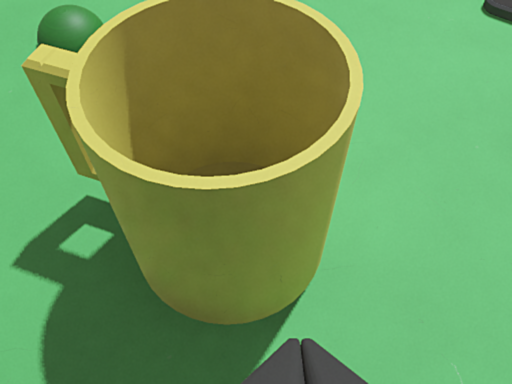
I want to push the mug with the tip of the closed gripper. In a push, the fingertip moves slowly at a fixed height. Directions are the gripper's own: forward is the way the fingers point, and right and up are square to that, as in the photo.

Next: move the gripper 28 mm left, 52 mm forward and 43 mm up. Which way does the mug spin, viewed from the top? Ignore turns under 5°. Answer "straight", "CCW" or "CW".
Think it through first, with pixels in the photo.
The push goes from (299, 355) to (209, 149).
In the photo, it goes mostly up.
The center of mass is at (211, 177). Projected to the push's height, it's at (206, 135).
The push's line passes through the center of mass.
Pushing up, through the center of mass, slides it with almost no turn.
Answer: straight

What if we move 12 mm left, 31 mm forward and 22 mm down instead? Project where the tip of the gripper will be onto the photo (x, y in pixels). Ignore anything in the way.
(252, 356)
